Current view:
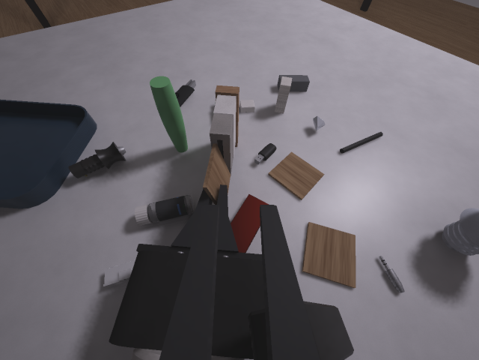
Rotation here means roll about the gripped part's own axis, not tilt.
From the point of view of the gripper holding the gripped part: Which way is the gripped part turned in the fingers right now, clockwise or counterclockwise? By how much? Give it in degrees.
14.5 deg counterclockwise
